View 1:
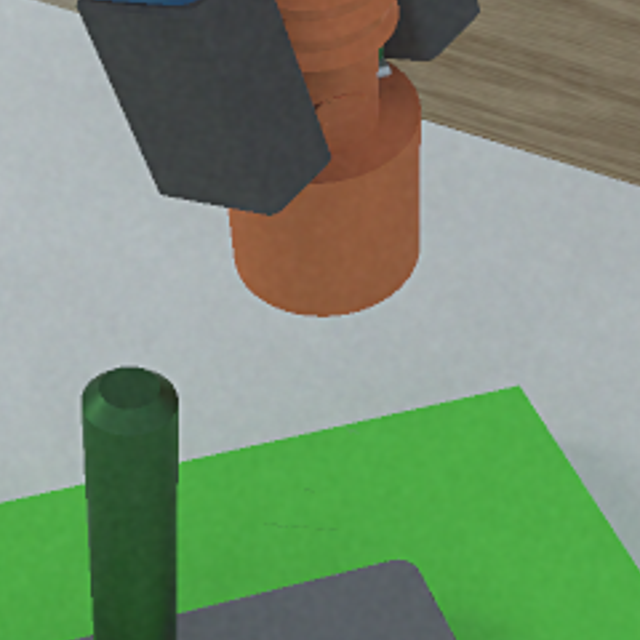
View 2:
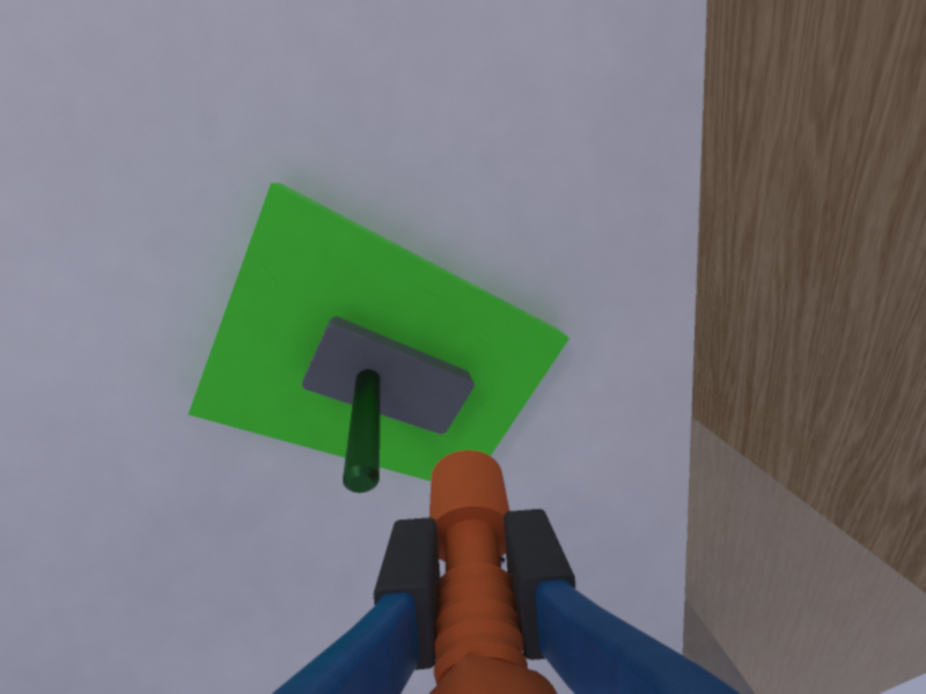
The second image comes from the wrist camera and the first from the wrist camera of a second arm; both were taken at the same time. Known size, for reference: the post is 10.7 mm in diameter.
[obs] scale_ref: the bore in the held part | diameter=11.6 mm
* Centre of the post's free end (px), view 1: (129, 387)
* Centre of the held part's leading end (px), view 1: (326, 248)
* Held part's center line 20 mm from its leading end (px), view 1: (318, 117)
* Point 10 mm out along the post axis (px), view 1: (127, 318)
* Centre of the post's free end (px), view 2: (360, 484)
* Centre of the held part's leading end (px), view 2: (466, 478)
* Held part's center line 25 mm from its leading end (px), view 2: (472, 553)
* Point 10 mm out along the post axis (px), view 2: (359, 512)
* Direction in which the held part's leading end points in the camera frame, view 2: [-0.04, -0.40, 0.92]
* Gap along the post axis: 1.8 mm
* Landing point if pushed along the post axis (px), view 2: (465, 473)
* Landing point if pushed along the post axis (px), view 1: (325, 261)
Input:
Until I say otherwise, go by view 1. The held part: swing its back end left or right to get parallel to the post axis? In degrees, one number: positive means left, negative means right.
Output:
-6.6
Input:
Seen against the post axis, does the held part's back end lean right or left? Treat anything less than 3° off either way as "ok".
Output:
Left
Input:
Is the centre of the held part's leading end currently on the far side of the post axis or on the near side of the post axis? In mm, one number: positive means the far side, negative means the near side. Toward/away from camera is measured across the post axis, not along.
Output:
22.6
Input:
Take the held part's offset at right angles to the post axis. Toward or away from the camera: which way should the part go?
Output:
Toward the camera
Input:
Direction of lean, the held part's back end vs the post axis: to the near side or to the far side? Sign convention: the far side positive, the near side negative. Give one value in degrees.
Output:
-6.4
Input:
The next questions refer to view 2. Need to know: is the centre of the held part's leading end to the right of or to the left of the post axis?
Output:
Right
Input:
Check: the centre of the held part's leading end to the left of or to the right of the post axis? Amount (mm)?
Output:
31.1 mm right
